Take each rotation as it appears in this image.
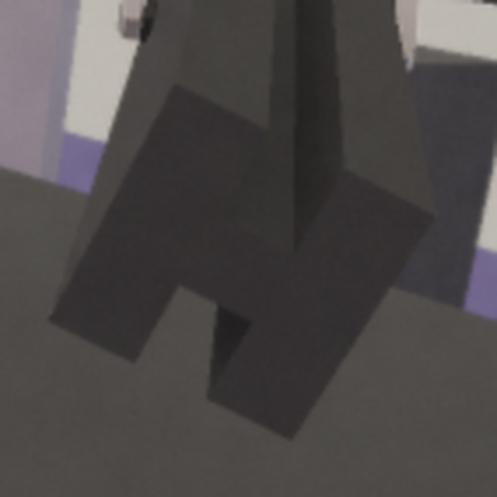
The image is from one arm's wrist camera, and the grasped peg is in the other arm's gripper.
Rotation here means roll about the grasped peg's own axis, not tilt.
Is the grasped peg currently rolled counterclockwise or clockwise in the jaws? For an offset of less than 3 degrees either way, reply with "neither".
clockwise
